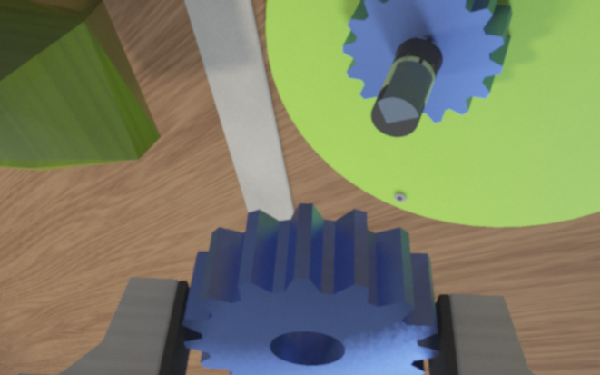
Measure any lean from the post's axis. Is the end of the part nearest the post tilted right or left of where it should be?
left
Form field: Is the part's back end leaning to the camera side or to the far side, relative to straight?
The back end leans 4° to the camera side.
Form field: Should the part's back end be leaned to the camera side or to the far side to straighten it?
The back end should be leaned 4° to the far side.
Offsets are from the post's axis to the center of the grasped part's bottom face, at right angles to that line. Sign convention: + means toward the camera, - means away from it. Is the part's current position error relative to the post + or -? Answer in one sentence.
The error is +.
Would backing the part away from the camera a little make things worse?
No
